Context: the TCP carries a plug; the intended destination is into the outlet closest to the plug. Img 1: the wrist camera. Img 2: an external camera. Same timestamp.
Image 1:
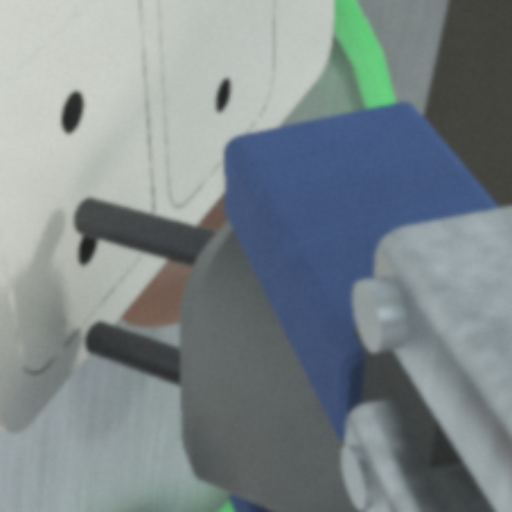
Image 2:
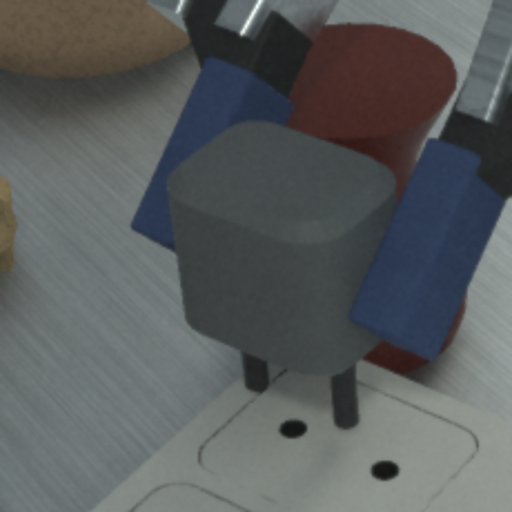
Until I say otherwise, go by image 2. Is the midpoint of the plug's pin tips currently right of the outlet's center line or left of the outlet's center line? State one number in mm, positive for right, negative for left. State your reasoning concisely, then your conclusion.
Leading end at (301, 404), outlet at (338, 449)
Gap along the axis ≈ 2.1 mm
Pushed straight in, it lands at (302, 413)
Its miss has a component of 33.6 px left
Scale that way ≈ 5.89 px/mm
Offset = 33.6 / 5.89 = 5.7 mm
Answer: -5.7

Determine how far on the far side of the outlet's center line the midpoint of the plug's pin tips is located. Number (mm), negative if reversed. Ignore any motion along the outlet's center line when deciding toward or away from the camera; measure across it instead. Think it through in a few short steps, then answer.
Image 2: leading end at (301, 404), outlet at (338, 449)
Image 1: leading end at (86, 277), outlet at (80, 182)
Let g be the gap along the axis, d the offset away from image 2's camera, and s the offset to the right in image 2
s ≈ -5.7 mm
In image 2 it looks 8.2 mm out along the axis: 0.73 g + 0.68 d + 0.01 s = 8.2
In image 1 it looks 10.8 mm across the axis (down is positive): 0.98 d - 0.2 s = 10.8
Solving: g = 2.1 mm, d = 9.9 mm
Answer: 9.9

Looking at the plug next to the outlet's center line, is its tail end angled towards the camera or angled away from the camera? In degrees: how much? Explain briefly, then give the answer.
Leading end at (301, 404)
30 mm back along its center line: (288, 261)
If it were straight, that would be at (290, 265)
The difference has a component of 3.5 px away from the camera
At about 3.78 px/mm, that's 3.5 / 3.78 = 0.9 mm
Its tail end leans asin(0.9 / 30) = 2° that way, so its leading end points towards the camera
Answer: Away, 2 degrees
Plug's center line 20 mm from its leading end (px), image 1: (249, 330)
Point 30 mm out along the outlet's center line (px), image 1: (347, 243)
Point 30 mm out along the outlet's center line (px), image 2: (329, 310)
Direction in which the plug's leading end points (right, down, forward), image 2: [0.02, 0.77, 0.64]
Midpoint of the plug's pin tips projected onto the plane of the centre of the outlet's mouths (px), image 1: (71, 273)

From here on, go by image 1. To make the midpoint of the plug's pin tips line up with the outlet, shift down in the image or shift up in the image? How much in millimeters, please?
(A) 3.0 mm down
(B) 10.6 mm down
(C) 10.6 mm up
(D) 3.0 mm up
C

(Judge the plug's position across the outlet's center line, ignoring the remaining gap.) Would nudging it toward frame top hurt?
No
